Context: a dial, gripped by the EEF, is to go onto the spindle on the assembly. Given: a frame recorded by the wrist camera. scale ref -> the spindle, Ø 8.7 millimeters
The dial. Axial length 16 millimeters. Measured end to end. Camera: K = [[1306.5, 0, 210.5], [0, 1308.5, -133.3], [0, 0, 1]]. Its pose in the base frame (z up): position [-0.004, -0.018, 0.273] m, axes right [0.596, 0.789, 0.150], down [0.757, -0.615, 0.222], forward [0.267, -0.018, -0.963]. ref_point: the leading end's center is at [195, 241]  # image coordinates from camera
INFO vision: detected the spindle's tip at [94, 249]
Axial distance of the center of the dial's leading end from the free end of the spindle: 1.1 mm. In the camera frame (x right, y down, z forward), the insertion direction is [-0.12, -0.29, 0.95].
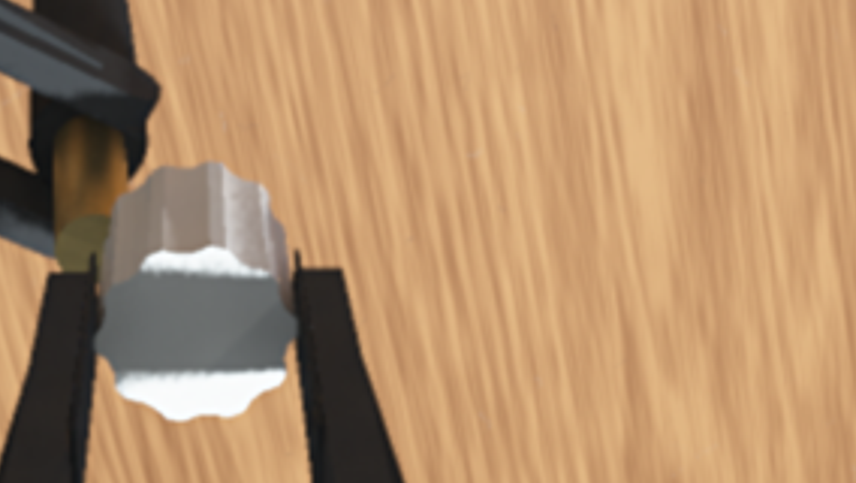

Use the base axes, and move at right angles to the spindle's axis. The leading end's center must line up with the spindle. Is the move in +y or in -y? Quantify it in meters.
-y, 0.009 m
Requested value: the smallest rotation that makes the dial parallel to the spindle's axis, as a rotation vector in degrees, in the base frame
[-5, 3, 0]
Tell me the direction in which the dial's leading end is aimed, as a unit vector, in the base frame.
[0.02, 0.15, -0.99]
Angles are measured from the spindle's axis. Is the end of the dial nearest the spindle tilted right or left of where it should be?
right
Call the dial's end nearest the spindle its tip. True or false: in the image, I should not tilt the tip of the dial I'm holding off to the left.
False
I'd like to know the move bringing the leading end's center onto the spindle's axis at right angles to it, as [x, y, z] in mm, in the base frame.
[-5.7, -9.3, -0.4]
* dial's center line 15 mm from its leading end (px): [196, 328]
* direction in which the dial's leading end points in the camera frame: [-0.02, -0.29, 0.96]
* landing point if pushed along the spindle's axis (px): [194, 235]
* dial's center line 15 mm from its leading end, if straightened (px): [211, 327]
